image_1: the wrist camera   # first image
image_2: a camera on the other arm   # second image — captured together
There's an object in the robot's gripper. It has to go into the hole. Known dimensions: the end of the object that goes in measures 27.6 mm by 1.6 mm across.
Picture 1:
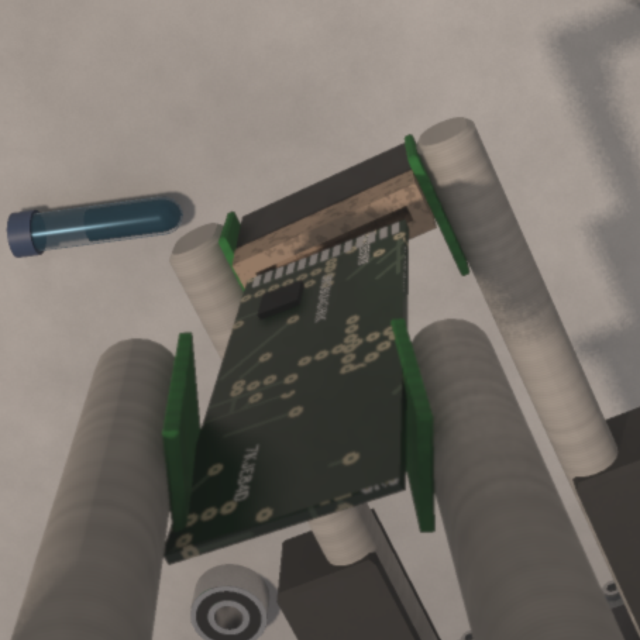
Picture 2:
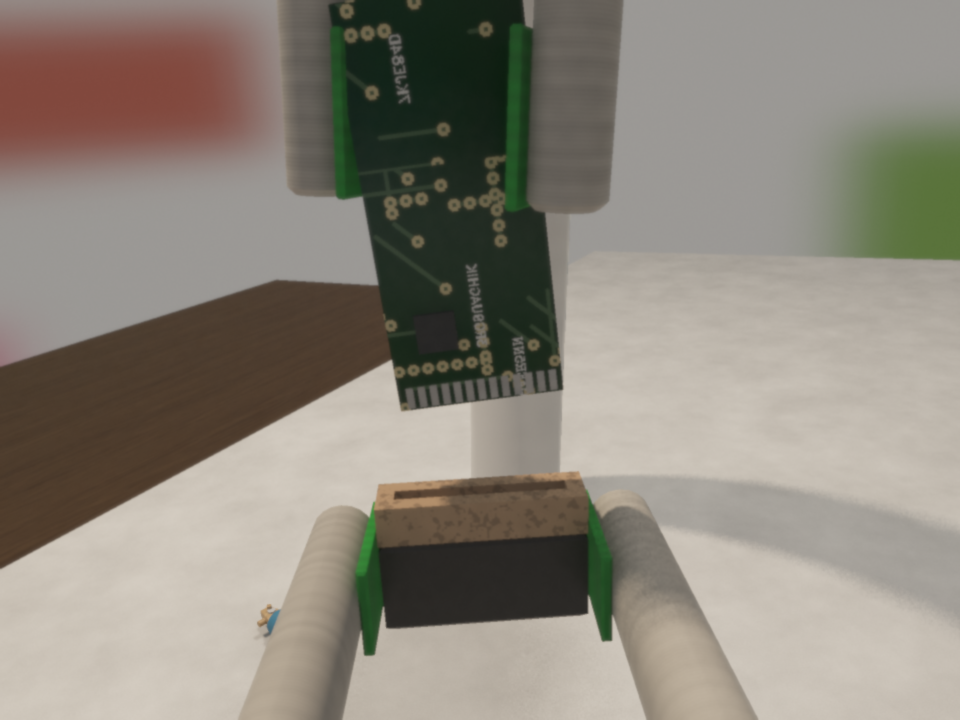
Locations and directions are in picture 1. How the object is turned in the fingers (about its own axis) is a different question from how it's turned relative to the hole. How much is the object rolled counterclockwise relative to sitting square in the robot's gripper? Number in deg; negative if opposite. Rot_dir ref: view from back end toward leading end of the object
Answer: 22.5
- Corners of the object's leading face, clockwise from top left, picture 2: (401, 408), (562, 387), (563, 390), (401, 412)

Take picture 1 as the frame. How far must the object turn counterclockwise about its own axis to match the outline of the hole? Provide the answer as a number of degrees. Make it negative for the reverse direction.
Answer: 1.2
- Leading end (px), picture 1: (327, 253)
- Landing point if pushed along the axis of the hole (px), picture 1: (327, 219)
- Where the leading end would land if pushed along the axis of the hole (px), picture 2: (485, 475)
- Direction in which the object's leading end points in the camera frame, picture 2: [0.13, 0.94, 0.32]
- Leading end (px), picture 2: (482, 399)
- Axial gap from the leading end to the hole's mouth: 14 mm
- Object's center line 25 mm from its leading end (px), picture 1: (313, 334)

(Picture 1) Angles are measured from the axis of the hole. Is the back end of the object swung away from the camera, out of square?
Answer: Yes

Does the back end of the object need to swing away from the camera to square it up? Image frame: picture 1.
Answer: No
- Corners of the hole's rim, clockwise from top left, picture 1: (255, 272), (406, 205), (414, 220), (262, 287)

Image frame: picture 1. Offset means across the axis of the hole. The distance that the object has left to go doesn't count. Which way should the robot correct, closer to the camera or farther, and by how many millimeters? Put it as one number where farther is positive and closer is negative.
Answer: +5 mm
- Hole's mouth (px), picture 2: (480, 489)

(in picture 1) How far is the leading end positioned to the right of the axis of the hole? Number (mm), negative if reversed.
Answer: -1
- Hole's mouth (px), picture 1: (333, 246)
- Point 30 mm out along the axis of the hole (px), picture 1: (334, 329)
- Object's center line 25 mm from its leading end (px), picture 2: (461, 254)
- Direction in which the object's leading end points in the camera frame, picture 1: [0.11, -0.34, 0.93]

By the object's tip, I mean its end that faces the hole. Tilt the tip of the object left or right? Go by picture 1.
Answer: Left

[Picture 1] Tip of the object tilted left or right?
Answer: Right

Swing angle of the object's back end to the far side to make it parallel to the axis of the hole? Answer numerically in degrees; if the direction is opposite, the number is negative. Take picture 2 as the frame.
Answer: 0.3
